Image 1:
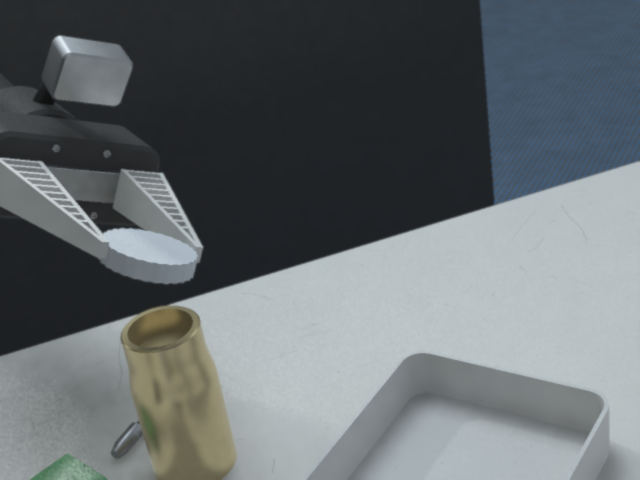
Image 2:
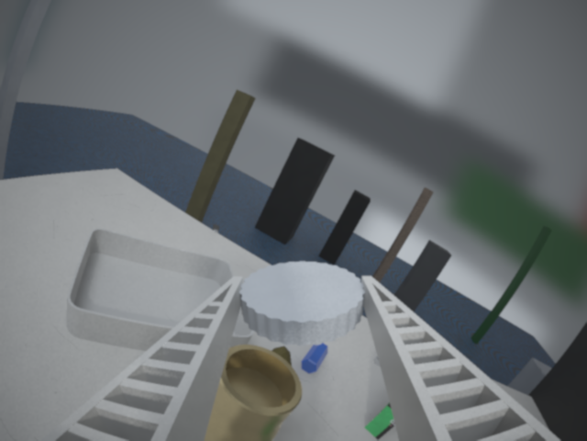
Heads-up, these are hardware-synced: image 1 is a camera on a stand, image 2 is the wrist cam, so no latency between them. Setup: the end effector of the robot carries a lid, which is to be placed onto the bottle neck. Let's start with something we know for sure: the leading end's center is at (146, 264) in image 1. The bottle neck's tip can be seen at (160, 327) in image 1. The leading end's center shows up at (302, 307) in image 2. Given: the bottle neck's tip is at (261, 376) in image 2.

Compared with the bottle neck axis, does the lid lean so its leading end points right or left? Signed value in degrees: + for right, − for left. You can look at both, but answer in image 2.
26
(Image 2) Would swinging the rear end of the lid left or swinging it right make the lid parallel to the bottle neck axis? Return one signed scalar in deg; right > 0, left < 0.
26
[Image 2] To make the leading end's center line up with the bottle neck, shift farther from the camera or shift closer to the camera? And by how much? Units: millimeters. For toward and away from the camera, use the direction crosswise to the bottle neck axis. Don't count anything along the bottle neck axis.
closer, 4.5 mm
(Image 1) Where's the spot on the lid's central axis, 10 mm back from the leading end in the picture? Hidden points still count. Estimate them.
(149, 247)
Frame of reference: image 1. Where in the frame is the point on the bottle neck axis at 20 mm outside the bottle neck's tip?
(152, 299)
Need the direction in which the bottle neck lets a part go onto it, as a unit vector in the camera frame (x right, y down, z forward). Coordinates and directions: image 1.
[0.14, 0.86, 0.50]
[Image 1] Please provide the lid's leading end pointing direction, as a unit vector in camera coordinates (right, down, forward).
[-0.25, 0.93, 0.27]
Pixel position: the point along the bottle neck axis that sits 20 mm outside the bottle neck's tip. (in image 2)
(277, 351)
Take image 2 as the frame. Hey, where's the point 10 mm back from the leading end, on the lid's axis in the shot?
(302, 288)
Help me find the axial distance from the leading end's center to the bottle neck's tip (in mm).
45.5 mm
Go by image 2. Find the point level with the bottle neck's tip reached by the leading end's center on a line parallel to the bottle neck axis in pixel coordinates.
(262, 370)
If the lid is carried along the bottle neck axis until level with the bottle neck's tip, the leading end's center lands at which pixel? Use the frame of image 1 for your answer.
(163, 330)
